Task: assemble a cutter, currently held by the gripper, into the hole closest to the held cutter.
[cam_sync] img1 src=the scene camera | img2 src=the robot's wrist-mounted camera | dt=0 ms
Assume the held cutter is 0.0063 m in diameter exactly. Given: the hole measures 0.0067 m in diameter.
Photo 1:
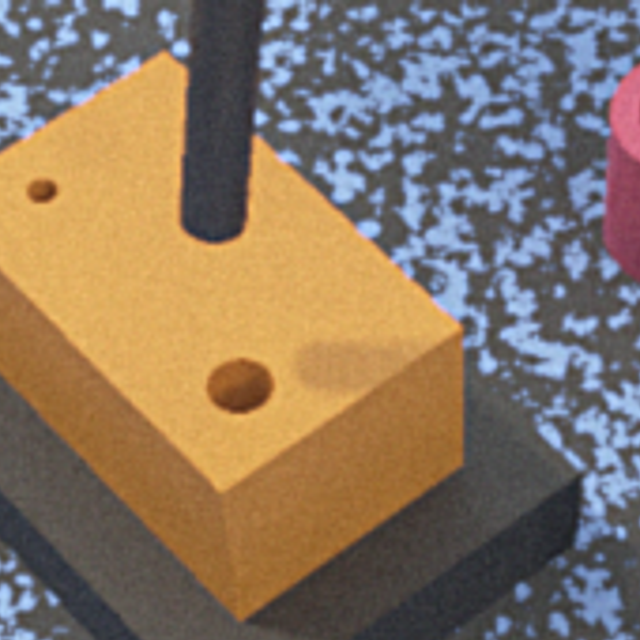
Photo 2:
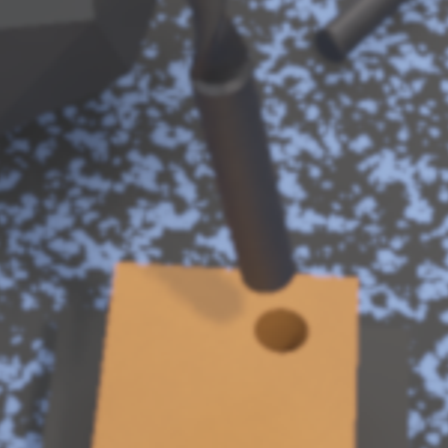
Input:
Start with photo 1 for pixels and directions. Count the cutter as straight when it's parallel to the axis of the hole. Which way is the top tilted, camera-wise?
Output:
Away from the camera.
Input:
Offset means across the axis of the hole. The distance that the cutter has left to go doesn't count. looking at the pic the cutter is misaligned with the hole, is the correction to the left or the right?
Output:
to the right
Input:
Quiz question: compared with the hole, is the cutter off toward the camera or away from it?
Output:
Away from it
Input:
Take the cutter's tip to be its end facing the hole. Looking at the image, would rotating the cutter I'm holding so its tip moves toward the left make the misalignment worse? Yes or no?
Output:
Yes
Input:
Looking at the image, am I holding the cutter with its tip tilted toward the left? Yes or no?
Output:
Yes
